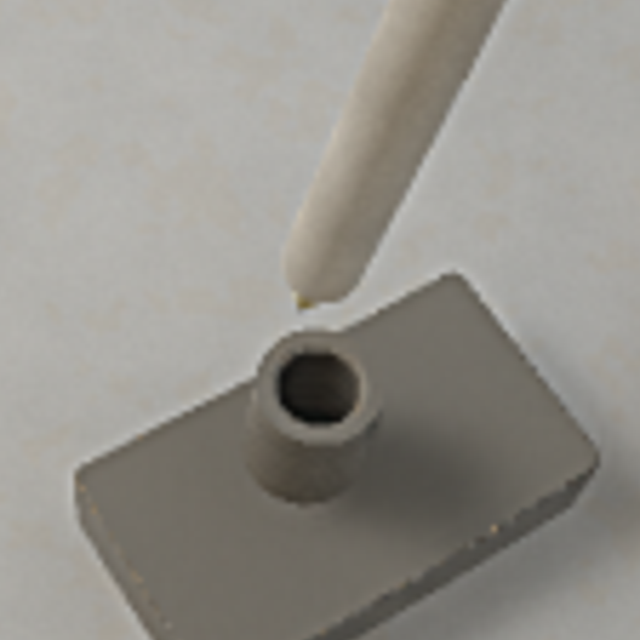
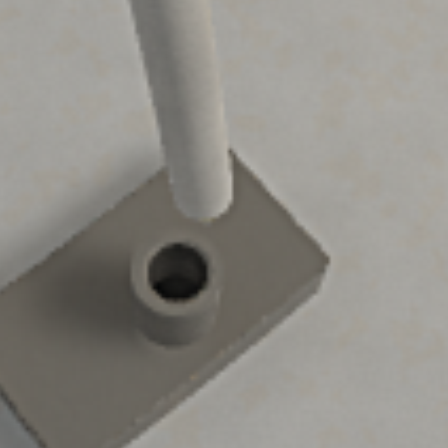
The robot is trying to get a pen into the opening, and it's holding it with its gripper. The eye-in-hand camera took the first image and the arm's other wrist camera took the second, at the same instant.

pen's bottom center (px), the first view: (300, 308)
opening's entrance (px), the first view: (319, 385)
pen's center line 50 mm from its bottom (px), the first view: (388, 124)
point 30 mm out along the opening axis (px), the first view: (343, 292)
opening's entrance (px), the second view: (177, 271)
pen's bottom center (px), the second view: (208, 220)
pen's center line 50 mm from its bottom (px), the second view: (186, 96)
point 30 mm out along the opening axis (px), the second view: (180, 219)
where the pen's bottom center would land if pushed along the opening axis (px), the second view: (203, 265)
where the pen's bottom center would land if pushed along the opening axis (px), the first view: (283, 387)

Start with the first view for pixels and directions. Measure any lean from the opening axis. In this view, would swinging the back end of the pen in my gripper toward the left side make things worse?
No

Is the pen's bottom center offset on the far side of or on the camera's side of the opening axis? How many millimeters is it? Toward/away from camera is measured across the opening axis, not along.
camera's side, 2 mm
